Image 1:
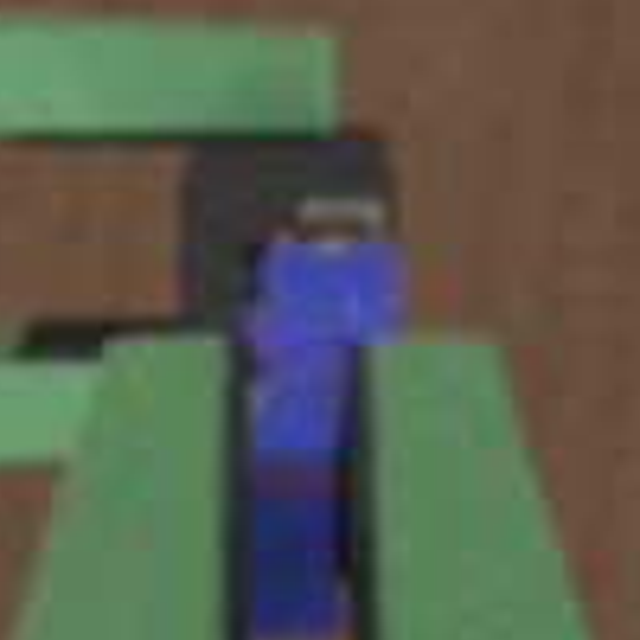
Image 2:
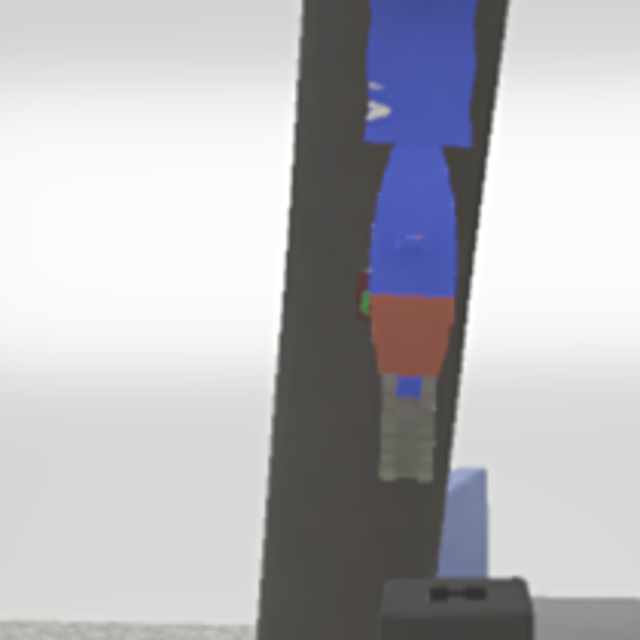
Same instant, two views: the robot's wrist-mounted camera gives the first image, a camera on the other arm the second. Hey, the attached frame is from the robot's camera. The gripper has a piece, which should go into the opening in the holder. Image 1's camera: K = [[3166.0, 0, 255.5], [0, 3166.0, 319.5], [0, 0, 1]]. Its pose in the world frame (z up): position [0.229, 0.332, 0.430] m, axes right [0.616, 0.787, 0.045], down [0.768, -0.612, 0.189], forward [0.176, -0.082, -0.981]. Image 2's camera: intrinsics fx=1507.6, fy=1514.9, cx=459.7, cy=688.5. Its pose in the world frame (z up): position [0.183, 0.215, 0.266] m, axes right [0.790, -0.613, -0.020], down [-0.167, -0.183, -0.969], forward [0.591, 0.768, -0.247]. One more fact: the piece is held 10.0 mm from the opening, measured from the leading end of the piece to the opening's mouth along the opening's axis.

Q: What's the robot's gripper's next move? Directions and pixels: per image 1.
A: Swing the piece's rear end 3° right and 4° up in the image, pivoting on its tip. Move the piece 3.2 mm left and 4.3 mm down in the image. Then slide it straight in.
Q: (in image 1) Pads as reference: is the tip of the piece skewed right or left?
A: Right
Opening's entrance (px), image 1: (288, 280)
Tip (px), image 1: (343, 238)
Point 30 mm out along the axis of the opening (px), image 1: (287, 385)
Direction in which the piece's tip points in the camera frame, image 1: [0.07, -0.26, 0.96]
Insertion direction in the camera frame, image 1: [0.01, -0.19, 0.98]
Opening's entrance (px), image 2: (456, 593)
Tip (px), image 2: (406, 475)
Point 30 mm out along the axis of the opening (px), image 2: (449, 237)
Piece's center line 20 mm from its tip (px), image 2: (415, 238)
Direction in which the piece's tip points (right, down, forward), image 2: [-0.05, 0.93, 0.35]
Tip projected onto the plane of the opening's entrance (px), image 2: (409, 585)
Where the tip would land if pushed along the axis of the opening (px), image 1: (340, 211)
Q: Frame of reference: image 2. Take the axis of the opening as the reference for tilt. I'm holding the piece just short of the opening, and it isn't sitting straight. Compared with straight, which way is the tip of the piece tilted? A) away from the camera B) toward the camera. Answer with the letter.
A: A
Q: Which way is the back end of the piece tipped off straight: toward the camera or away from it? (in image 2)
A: The back end is tipped toward the camera.
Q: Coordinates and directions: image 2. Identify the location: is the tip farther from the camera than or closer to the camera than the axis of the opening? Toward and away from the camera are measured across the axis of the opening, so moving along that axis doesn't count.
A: Farther
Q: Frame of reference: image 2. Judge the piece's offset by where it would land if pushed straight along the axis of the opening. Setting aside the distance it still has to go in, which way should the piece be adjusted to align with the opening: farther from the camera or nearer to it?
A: Nearer
